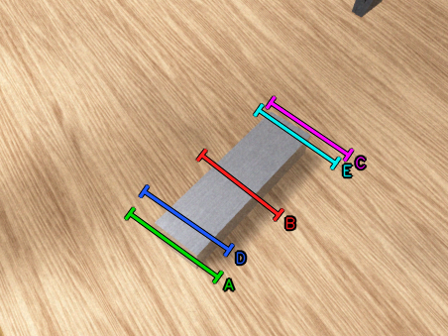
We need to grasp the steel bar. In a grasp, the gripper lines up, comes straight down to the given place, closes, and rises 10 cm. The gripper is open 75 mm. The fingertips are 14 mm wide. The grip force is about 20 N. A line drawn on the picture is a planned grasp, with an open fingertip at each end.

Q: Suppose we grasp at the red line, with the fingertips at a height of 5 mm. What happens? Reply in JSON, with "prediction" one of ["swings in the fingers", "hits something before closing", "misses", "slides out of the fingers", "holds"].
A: {"prediction": "holds"}
